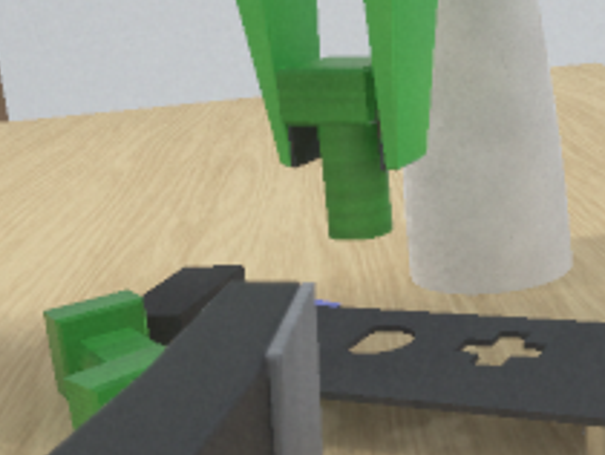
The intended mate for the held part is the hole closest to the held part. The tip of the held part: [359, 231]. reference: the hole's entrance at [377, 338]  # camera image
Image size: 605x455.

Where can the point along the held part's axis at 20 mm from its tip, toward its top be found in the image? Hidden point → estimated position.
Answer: [352, 150]

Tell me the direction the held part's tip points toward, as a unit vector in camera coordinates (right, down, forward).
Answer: [0.06, 0.97, 0.24]

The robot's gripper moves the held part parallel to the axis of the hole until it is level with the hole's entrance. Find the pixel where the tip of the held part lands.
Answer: [371, 330]

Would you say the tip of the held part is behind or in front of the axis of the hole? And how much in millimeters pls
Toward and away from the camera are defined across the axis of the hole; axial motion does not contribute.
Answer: 6.1 mm behind

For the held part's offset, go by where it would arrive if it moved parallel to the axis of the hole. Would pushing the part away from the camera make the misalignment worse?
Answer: Yes
